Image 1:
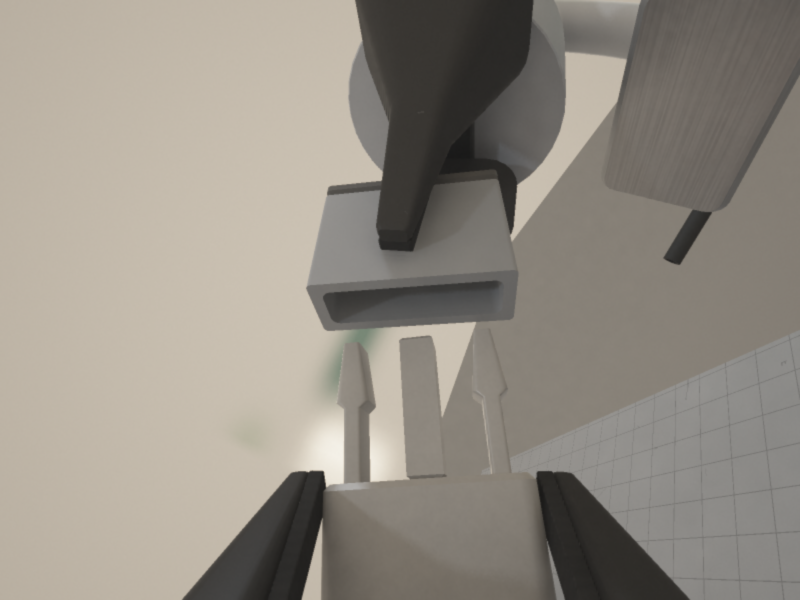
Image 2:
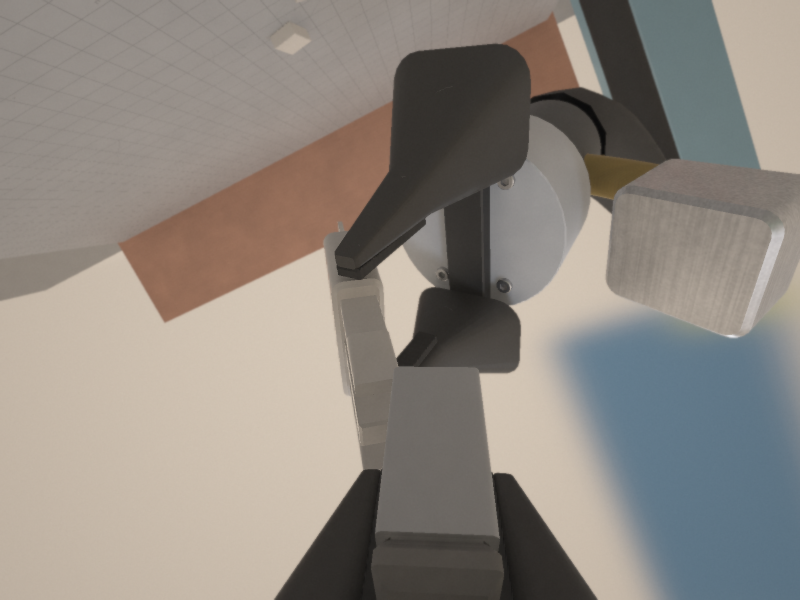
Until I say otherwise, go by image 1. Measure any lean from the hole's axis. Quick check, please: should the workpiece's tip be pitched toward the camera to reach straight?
No
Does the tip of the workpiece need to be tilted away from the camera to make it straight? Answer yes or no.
yes
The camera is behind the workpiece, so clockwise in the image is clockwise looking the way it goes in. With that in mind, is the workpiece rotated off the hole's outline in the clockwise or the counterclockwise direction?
It's rotated off in the counterclockwise direction.
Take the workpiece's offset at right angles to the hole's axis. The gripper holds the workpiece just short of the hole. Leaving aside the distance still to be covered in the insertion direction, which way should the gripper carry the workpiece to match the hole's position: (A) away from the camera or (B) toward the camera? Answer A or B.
B
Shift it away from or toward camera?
Toward
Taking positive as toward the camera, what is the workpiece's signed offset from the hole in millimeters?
-9 mm
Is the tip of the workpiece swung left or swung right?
It's swung left.
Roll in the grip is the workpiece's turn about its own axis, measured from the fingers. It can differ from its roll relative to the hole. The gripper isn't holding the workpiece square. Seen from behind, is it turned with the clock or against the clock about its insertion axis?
It's turned against the clock.
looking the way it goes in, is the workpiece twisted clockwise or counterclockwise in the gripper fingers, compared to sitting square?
counterclockwise
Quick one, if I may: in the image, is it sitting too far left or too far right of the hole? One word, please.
right
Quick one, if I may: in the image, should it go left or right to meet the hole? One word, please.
left
